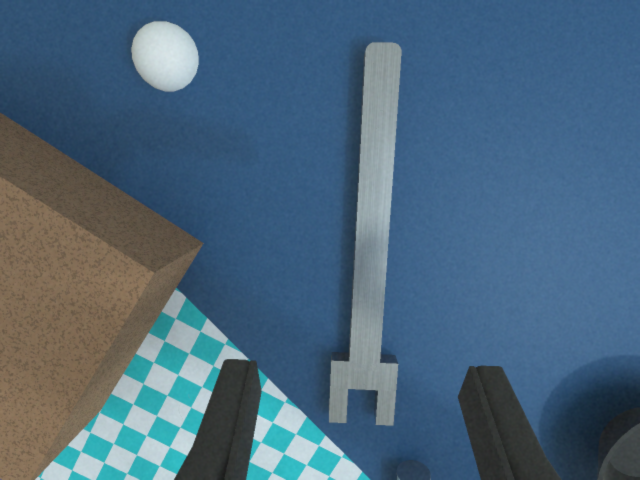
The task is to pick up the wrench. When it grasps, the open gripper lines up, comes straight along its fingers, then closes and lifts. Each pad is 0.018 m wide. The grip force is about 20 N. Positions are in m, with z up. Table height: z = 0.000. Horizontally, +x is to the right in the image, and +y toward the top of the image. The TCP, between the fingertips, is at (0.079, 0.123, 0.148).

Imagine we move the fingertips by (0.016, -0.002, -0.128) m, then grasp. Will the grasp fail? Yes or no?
Yes

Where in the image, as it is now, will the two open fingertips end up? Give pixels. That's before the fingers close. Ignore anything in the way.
(320, 274) and (421, 276)
